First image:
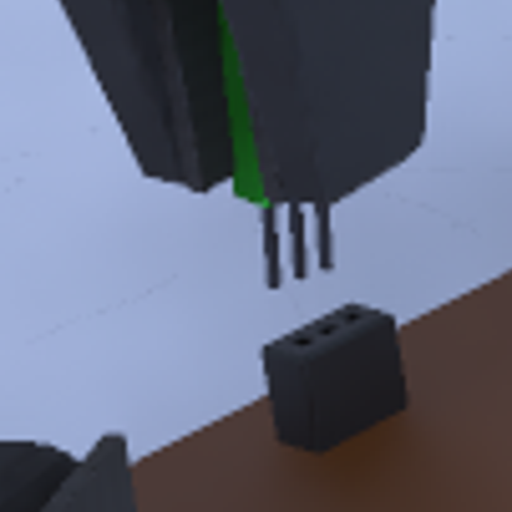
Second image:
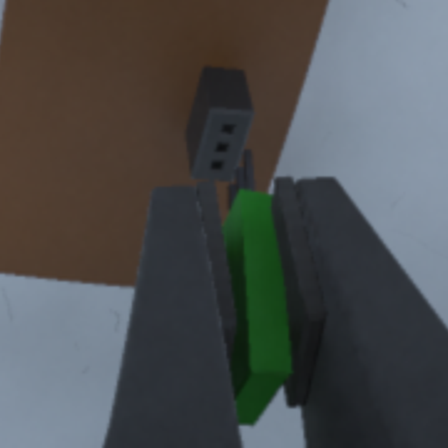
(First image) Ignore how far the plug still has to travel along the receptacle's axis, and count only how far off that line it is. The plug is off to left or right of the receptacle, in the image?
Left
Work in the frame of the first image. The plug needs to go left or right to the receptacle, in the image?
Right
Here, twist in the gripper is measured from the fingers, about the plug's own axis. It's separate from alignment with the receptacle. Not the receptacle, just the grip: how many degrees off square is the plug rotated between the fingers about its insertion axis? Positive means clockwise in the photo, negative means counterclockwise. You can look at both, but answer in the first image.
14°
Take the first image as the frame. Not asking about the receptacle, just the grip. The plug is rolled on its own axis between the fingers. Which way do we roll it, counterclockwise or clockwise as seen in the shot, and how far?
Counterclockwise, 14°
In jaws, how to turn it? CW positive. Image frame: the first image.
-14°
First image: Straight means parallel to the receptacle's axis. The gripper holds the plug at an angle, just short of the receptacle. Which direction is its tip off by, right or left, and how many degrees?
Left, 5 degrees
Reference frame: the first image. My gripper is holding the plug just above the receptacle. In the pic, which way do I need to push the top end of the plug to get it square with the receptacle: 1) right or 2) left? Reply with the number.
2
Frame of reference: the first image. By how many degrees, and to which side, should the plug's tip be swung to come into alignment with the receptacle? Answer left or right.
5 degrees, right
